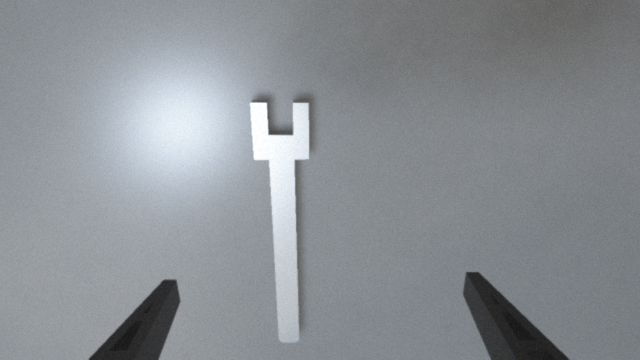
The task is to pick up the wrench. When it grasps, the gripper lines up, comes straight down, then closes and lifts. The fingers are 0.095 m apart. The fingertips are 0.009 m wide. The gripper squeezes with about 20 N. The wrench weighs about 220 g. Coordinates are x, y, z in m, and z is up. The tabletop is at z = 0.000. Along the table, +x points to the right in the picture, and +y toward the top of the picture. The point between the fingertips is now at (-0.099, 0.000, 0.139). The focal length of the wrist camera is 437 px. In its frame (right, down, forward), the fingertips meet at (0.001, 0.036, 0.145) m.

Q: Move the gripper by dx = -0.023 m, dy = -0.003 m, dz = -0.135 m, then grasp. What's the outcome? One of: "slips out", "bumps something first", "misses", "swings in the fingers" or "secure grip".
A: secure grip

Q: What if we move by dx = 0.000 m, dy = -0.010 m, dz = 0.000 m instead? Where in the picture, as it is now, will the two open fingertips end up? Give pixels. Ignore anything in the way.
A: (182, 314) and (460, 307)

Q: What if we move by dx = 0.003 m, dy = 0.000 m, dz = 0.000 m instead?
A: (188, 290) and (473, 283)
